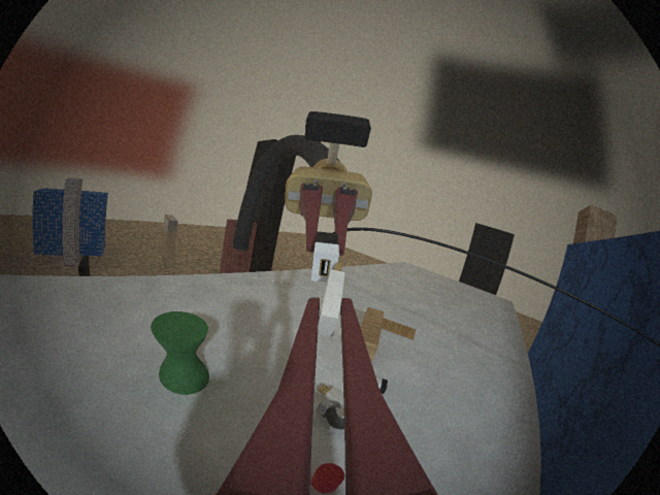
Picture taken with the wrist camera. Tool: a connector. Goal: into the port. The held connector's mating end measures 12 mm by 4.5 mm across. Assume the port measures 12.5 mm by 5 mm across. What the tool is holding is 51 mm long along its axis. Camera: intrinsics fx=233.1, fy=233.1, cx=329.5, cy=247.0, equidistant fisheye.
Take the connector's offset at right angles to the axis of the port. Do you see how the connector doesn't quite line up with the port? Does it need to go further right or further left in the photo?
It needs to go further left.
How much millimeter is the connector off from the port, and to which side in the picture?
8.7 mm to the right
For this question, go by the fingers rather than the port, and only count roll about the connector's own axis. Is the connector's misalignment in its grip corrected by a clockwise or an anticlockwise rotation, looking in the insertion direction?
Anticlockwise
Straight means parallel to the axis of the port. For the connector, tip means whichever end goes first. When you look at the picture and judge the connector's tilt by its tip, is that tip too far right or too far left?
The tip is too far right.
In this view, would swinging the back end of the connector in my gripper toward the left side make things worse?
Yes
